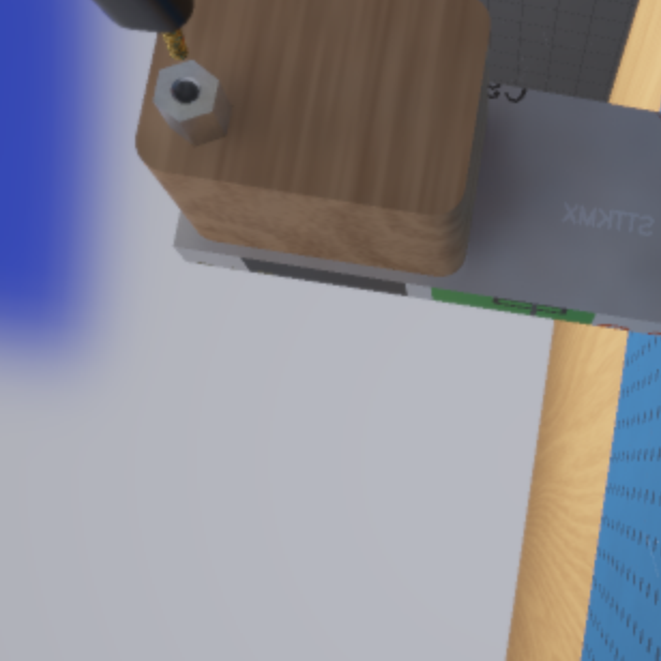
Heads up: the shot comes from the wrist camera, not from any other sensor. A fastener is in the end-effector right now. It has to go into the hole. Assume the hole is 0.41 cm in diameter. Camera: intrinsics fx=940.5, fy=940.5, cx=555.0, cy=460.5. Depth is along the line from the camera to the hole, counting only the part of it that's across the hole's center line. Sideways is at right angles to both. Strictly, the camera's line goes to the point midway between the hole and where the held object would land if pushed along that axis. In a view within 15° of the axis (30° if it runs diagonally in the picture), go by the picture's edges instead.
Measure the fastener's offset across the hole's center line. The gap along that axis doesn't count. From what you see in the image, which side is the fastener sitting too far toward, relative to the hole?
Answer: The right
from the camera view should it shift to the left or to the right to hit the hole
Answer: to the left
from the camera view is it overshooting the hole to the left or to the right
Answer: to the right
